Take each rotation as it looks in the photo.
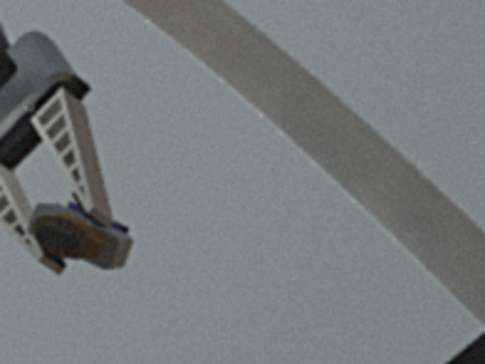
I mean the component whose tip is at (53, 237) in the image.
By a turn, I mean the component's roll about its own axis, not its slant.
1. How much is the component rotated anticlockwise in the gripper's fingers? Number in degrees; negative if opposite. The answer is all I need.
24.5
